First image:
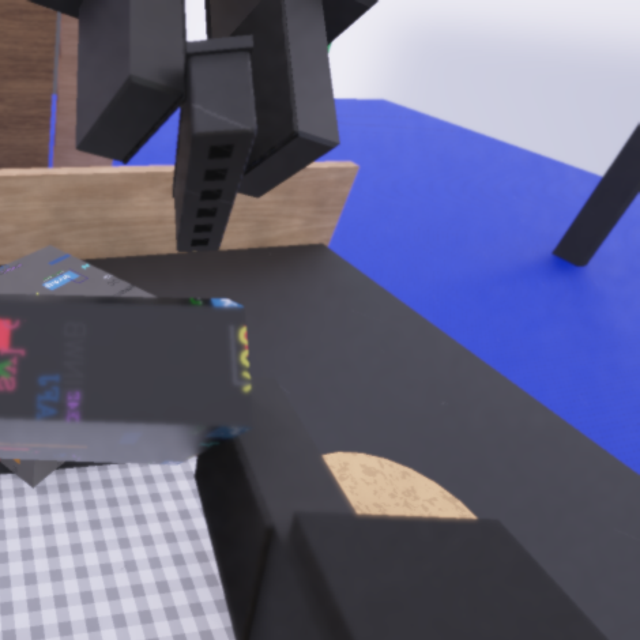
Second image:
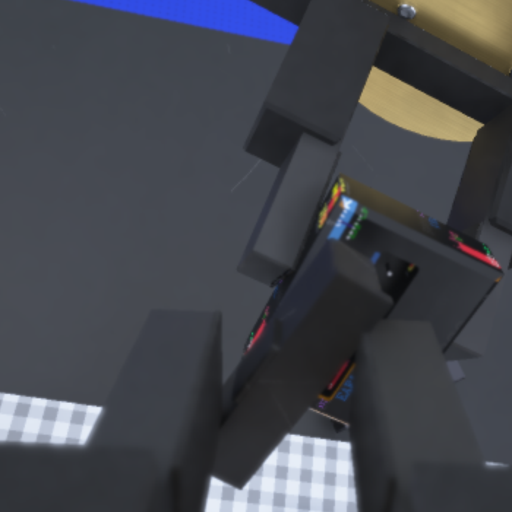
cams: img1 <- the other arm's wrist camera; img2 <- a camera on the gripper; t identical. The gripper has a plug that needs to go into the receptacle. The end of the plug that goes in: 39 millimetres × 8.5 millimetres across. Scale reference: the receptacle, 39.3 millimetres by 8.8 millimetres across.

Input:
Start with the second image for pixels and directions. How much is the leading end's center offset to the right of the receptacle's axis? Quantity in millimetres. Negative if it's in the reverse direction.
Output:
-12.8
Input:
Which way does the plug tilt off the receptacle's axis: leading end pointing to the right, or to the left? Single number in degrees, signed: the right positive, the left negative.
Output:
-2
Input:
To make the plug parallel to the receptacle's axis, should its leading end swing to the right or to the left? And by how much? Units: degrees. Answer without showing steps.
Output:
right, 2°
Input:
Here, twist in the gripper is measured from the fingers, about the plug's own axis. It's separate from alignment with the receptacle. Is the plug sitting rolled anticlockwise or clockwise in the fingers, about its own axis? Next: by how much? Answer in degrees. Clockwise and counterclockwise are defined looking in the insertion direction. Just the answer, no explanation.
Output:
clockwise, 30°
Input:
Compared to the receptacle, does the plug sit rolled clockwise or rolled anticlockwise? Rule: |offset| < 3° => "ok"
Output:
clockwise
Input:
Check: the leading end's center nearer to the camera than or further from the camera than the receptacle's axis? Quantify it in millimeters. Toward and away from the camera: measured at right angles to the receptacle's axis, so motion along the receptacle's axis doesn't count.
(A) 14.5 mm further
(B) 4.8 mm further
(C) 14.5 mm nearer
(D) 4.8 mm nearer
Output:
C
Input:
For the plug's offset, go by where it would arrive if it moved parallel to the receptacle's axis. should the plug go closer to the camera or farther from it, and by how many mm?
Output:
farther from the camera, 14.5 mm
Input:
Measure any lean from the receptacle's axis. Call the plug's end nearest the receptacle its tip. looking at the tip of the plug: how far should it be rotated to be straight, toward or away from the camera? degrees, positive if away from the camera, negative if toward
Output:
-2°
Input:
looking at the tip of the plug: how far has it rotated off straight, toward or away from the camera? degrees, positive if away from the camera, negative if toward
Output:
+2°
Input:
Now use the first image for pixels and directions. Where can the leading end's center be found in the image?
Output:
(208, 204)
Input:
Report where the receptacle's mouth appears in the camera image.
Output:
(97, 350)
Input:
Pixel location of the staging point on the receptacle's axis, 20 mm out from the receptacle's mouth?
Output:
(99, 243)
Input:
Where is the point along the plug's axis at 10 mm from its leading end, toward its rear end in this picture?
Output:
(205, 152)
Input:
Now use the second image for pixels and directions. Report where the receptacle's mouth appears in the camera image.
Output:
(354, 331)
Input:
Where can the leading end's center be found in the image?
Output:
(286, 337)
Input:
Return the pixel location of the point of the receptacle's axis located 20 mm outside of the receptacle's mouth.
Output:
(359, 391)
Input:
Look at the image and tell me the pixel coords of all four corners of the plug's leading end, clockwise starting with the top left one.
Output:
(330, 234), (375, 261), (249, 424), (208, 404)
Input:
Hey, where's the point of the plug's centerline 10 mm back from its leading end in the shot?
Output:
(285, 372)
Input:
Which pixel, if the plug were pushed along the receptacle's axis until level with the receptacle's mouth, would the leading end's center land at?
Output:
(293, 271)
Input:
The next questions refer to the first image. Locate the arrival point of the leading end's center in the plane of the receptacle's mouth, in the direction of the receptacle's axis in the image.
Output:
(216, 341)
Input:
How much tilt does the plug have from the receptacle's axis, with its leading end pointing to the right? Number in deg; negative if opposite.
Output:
1
